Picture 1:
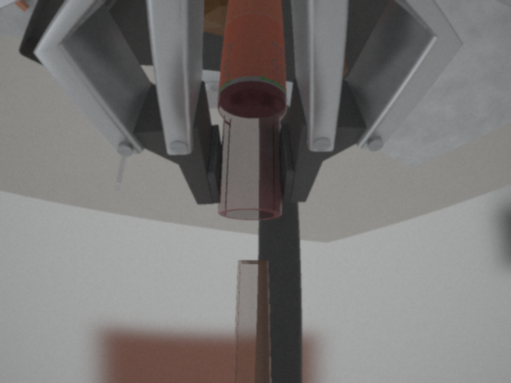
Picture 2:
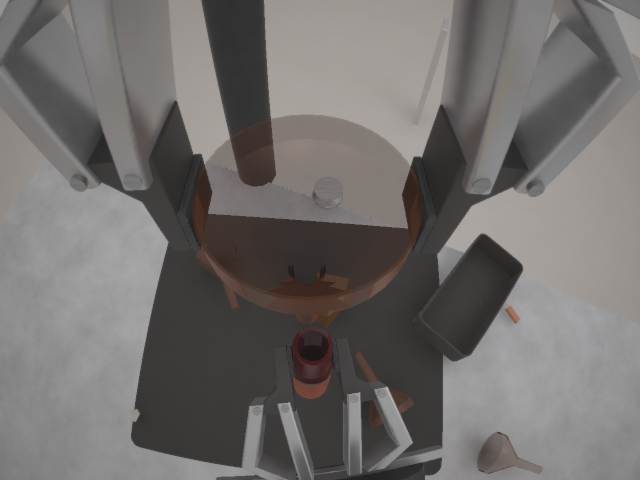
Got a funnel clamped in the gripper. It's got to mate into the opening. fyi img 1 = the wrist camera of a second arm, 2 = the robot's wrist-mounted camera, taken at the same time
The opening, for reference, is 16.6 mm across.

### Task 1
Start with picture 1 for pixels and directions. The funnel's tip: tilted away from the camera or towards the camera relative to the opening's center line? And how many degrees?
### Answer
away, 2 degrees

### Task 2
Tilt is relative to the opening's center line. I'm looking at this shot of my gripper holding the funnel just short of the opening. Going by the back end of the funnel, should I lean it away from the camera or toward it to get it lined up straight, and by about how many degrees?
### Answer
Away from the camera, 2°

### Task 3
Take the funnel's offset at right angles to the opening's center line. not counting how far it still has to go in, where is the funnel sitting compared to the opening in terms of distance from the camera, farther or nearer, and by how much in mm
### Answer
farther, 12 mm

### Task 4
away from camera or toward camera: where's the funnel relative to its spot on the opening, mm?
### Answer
away from camera, 12 mm

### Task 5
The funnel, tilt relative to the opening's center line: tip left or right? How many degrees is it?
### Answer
0 degrees
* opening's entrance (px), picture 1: x=249, y=214
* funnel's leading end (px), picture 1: x=253, y=261
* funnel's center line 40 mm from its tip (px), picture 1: x=252, y=366
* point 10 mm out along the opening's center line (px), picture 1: x=249, y=244
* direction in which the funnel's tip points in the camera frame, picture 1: [0.01, -0.95, 0.30]
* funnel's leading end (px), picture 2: x=307, y=313
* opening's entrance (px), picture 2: x=312, y=345
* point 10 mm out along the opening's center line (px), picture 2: x=313, y=340
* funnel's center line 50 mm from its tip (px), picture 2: x=307, y=268
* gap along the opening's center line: 15 mm
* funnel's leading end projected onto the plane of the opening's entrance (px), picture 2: x=307, y=323
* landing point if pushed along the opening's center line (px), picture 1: x=253, y=221
